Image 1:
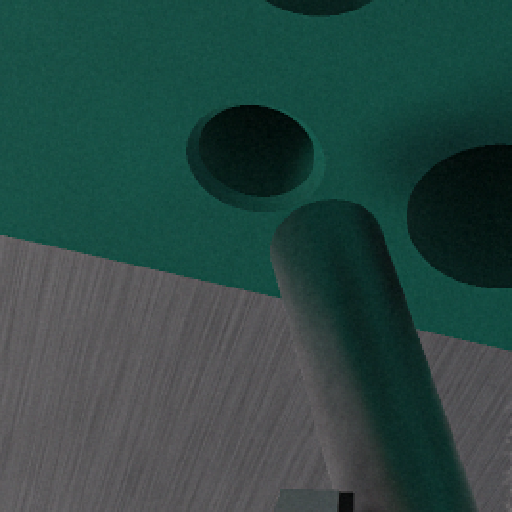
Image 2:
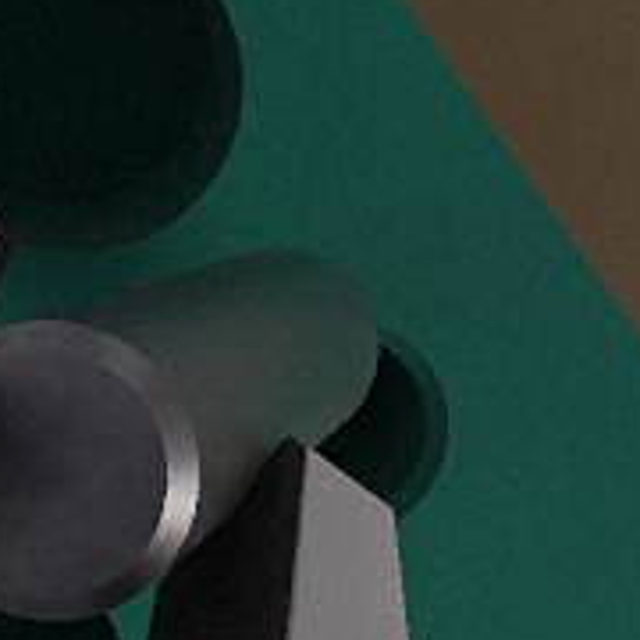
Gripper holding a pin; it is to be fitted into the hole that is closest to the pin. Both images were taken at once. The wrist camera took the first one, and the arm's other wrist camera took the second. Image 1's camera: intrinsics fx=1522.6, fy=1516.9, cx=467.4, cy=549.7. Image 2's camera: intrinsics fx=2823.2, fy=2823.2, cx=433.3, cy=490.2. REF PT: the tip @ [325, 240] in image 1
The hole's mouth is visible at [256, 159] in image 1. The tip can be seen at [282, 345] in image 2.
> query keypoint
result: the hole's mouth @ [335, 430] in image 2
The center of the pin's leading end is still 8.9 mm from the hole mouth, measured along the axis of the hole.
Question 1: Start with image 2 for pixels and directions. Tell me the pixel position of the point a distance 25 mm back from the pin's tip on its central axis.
[209, 385]

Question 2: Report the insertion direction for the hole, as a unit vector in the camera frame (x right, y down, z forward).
[-0.16, -0.23, 0.96]

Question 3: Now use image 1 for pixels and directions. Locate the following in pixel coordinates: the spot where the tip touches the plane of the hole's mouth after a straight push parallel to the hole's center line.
[330, 183]

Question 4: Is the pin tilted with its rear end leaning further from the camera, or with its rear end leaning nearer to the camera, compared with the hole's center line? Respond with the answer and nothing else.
Nearer

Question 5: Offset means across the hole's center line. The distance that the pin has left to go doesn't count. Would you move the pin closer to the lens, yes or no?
Yes

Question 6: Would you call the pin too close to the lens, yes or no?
No

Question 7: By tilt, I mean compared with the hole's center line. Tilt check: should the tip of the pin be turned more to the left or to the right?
right

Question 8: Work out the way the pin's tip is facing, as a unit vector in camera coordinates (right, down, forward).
[-0.25, -0.74, 0.63]

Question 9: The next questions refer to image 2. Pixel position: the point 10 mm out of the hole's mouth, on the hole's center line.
[355, 464]

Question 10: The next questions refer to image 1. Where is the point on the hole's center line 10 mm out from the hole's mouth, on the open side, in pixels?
[246, 223]

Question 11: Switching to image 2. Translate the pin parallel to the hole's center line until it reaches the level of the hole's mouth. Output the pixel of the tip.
[267, 320]

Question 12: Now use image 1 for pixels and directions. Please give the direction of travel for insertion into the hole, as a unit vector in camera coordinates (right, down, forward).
[0.01, -0.81, 0.59]

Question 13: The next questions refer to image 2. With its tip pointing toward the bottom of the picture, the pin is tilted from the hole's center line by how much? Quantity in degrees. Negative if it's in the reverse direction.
+6

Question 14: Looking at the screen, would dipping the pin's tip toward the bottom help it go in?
No

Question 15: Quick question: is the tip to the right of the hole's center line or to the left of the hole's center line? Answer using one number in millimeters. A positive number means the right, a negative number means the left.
-4.2
